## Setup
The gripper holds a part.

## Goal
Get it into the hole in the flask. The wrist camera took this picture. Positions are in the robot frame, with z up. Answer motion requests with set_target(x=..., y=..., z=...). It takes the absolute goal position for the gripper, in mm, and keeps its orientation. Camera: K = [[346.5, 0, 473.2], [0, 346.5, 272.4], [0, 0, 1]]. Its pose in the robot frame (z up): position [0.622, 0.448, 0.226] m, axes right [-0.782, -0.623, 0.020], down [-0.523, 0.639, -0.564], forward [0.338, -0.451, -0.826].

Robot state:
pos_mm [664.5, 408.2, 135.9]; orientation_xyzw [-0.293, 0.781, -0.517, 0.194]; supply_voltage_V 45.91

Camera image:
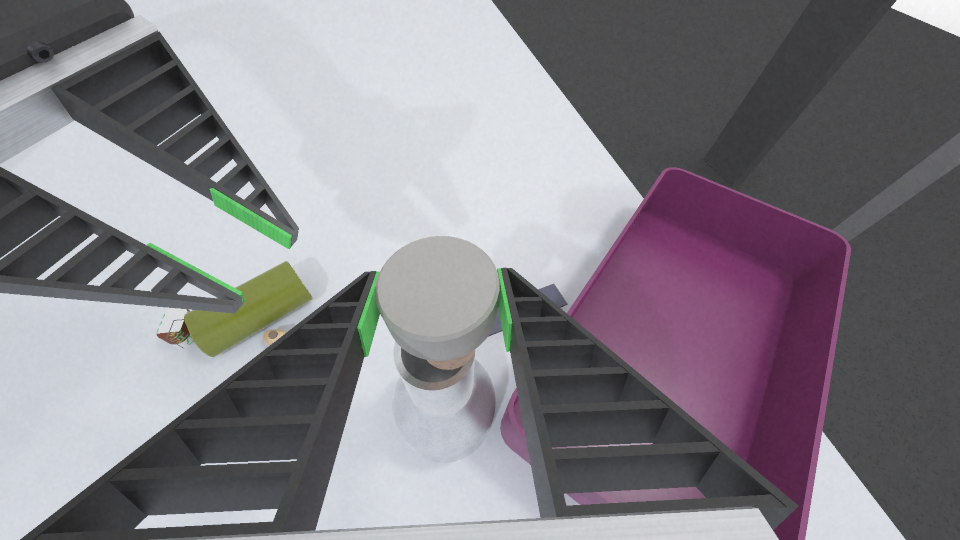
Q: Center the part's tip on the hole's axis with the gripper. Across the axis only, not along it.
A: set_target(x=667.9, y=412.8, z=135.9)
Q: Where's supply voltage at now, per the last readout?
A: 45.91 V
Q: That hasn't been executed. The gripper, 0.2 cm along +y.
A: set_target(x=664.5, y=410.2, z=135.9)
